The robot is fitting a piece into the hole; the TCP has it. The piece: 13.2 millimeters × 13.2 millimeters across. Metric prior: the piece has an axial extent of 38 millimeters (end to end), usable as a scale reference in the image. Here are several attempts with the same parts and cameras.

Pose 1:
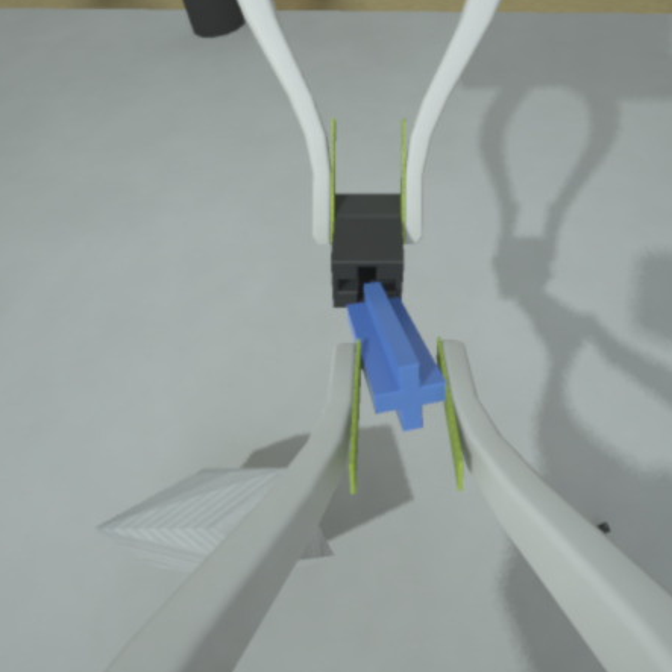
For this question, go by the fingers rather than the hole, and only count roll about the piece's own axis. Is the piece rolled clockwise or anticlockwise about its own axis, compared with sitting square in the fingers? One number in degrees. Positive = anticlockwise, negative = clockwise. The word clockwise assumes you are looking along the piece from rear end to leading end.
3

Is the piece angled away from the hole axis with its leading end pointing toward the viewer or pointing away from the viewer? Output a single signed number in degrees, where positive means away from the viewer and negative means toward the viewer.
26

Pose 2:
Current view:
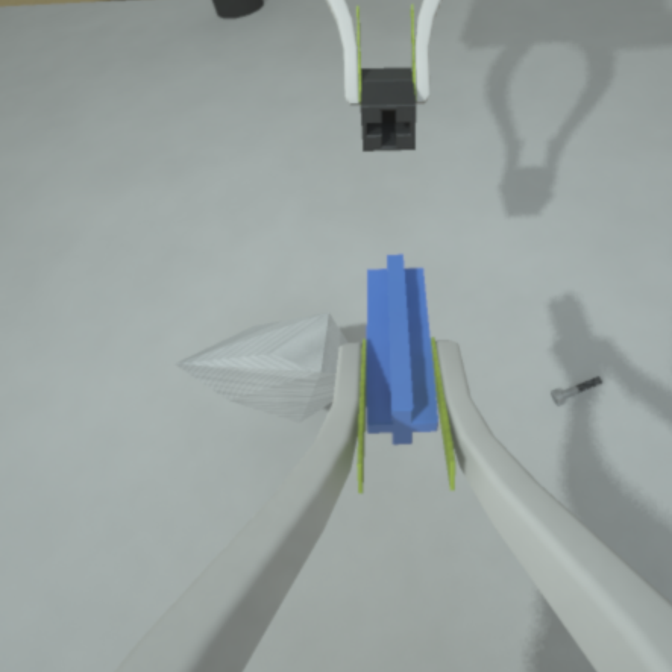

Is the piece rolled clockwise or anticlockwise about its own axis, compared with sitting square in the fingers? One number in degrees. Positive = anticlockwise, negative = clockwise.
0

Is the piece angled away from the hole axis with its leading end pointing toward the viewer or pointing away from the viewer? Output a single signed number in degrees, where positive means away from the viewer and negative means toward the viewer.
0

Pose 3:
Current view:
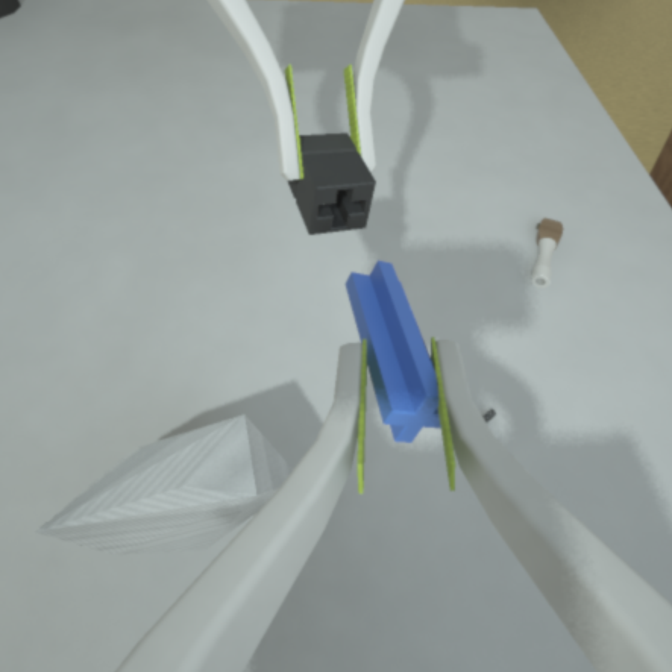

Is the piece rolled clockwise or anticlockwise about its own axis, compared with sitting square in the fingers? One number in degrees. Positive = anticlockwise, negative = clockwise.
-27

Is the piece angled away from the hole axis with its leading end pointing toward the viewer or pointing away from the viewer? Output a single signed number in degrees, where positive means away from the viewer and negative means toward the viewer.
10

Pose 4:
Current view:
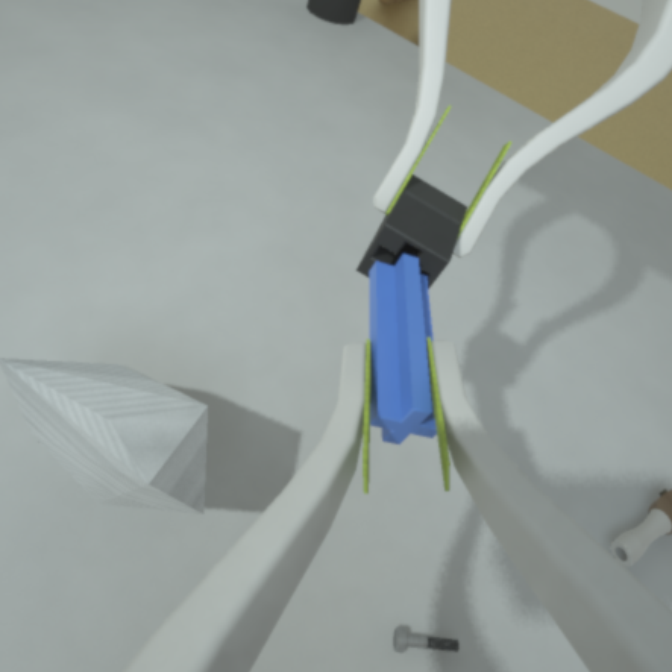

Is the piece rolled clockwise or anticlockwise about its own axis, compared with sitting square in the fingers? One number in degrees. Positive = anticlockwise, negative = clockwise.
-26

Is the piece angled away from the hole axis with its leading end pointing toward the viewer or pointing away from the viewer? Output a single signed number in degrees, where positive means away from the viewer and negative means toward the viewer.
-4

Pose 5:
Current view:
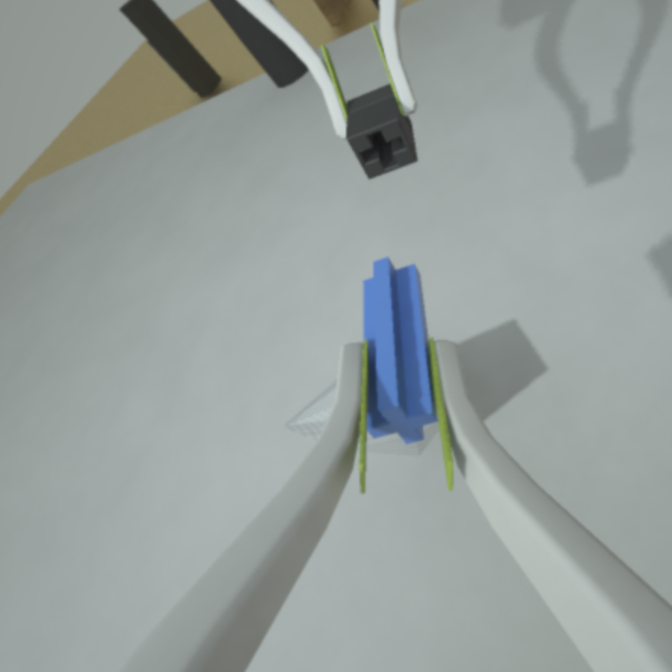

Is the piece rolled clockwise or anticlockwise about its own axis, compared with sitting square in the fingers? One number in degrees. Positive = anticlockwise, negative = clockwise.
22

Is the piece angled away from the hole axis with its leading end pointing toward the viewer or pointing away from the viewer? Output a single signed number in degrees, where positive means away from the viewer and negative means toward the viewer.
0
